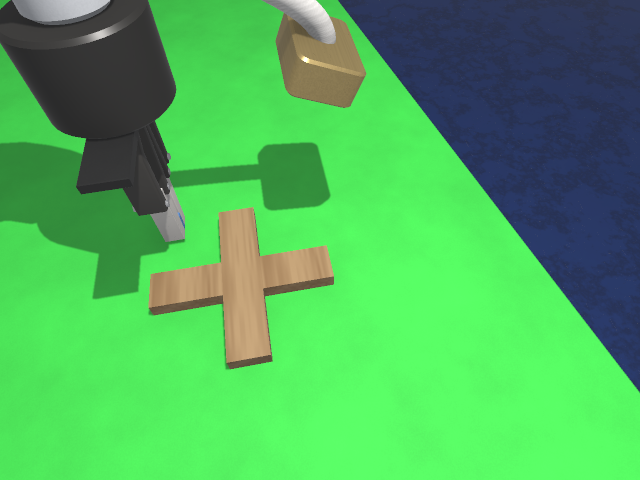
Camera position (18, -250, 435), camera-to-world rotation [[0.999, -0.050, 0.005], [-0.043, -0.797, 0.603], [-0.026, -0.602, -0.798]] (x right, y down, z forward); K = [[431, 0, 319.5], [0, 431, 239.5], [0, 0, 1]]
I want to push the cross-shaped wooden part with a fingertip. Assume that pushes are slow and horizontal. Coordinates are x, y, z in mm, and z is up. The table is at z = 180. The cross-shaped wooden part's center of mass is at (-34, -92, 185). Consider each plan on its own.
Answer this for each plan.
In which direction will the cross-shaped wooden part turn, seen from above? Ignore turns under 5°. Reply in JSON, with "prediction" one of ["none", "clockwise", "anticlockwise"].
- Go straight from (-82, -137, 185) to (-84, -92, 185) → {"prediction": "clockwise"}
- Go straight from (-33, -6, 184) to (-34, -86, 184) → {"prediction": "none"}
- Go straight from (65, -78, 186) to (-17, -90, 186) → {"prediction": "none"}
